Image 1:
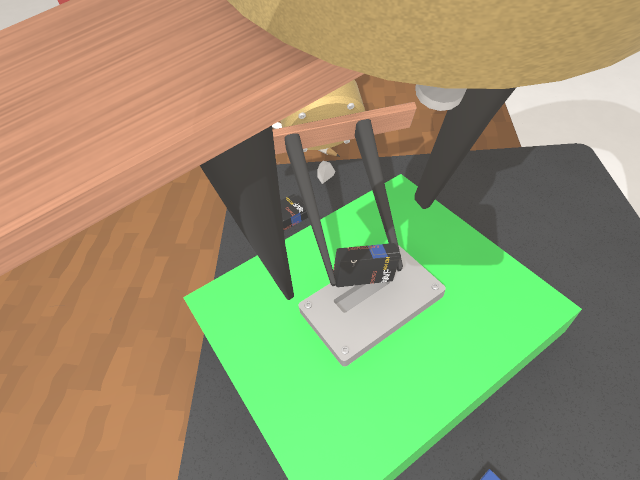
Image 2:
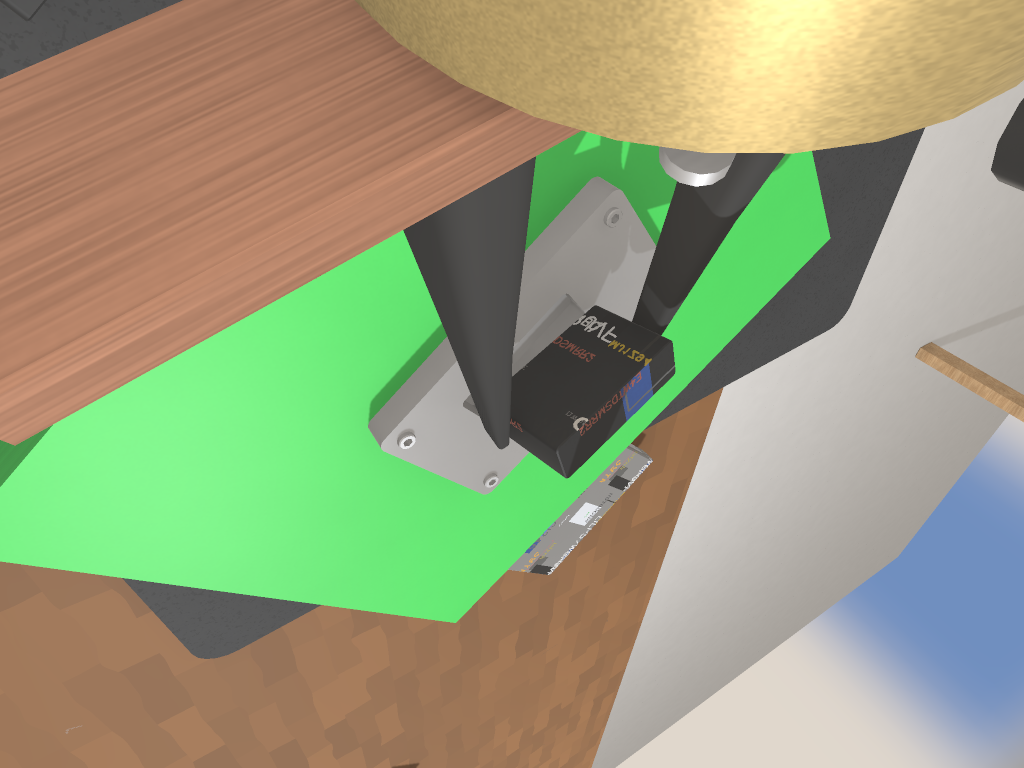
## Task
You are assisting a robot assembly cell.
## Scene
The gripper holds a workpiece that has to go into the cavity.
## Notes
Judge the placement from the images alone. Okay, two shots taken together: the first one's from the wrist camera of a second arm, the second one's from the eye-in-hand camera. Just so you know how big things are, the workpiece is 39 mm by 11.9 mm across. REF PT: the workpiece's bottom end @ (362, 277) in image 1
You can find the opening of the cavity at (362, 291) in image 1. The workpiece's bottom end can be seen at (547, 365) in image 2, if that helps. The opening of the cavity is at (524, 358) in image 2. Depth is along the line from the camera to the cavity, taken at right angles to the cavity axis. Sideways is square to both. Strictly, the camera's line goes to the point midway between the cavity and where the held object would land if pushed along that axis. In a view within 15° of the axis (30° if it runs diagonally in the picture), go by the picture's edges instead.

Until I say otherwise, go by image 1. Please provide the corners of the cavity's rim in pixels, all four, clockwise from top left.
(332, 300), (378, 270), (391, 282), (344, 313)
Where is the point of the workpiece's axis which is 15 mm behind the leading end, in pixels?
(366, 261)
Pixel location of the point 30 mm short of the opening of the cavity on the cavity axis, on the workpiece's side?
(362, 264)
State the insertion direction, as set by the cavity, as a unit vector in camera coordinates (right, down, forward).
[0.08, 0.64, 0.76]
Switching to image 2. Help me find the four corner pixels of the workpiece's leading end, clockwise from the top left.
(484, 399), (596, 302), (603, 336), (497, 430)
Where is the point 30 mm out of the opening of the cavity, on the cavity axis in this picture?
(594, 429)
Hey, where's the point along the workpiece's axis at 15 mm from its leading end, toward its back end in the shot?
(591, 391)
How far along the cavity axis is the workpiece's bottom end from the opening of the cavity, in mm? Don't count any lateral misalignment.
9.5 mm
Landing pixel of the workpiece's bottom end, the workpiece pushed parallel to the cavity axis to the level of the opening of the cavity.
(526, 345)
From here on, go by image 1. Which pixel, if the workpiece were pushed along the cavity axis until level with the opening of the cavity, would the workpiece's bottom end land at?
(362, 285)
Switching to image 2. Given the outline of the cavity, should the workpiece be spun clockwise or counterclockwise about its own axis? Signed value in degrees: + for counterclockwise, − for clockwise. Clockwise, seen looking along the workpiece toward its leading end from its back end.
+23
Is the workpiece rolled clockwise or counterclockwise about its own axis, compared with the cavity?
clockwise
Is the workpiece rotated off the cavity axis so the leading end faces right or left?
left
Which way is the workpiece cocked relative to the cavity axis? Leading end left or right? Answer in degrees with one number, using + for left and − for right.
+11
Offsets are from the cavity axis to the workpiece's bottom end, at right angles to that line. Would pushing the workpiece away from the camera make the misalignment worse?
No
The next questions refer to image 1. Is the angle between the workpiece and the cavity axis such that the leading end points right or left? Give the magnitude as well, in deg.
9 degrees left
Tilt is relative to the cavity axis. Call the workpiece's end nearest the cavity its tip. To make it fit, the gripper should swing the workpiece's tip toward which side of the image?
Right
